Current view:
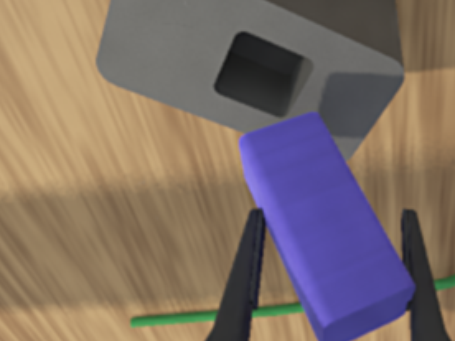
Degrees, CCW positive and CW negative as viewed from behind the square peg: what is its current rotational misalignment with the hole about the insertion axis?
27.2°
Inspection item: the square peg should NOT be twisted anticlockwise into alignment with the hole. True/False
True
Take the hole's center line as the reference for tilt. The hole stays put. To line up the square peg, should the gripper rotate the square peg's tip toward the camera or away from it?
Rotate the tip 8.6° away from the camera.
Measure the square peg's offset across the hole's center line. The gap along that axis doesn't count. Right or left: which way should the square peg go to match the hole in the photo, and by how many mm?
Left, 7.4 mm
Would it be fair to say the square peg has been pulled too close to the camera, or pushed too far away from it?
pushed
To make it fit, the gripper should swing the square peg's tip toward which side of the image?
Right
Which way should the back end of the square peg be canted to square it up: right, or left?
It should be canted left.
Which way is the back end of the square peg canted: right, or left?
It's canted right.
